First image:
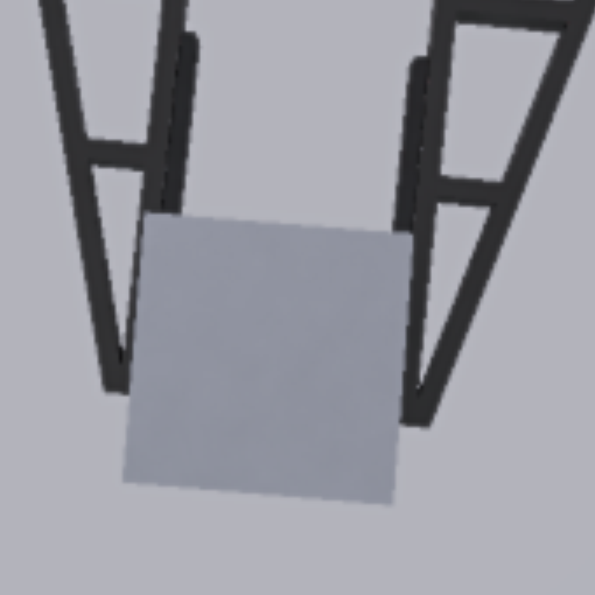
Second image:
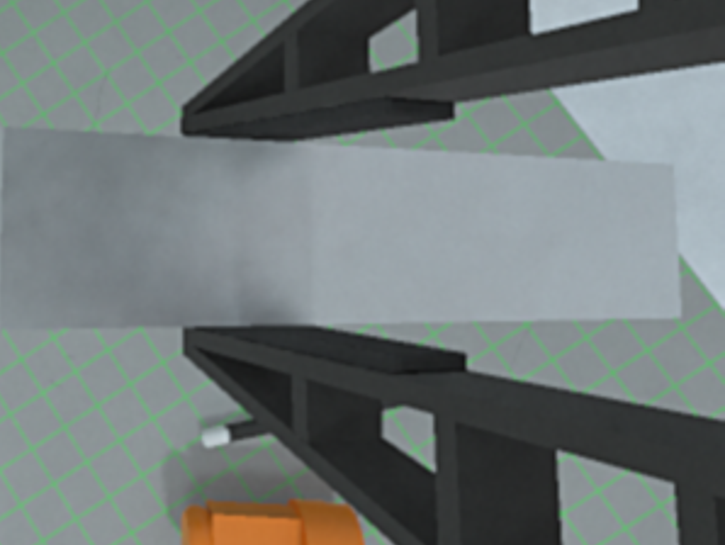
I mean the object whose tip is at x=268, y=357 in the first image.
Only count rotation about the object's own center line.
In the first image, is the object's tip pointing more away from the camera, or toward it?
toward
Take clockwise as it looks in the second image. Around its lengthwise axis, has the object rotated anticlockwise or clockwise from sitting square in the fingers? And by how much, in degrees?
2° clockwise
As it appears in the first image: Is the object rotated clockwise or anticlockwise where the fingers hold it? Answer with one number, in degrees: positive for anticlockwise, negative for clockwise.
2
